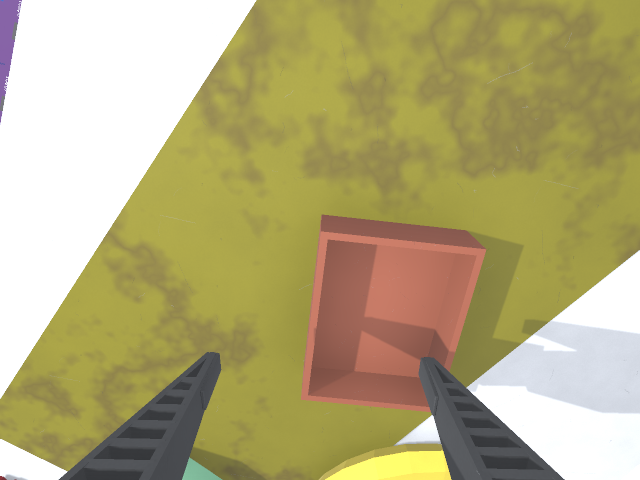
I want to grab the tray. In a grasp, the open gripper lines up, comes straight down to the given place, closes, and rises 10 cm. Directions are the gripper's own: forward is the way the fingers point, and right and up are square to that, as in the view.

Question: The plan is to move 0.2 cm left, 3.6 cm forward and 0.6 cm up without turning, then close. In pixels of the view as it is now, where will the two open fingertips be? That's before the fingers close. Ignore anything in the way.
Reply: (234, 307) and (401, 310)

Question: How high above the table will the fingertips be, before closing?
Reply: 3.4 cm

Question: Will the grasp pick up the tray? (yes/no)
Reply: no

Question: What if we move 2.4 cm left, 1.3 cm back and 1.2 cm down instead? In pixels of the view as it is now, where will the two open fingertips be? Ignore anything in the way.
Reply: (159, 401) and (367, 406)

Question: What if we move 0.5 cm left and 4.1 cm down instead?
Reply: (217, 426) and (399, 430)

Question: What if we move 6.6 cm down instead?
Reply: (231, 463) and (404, 467)
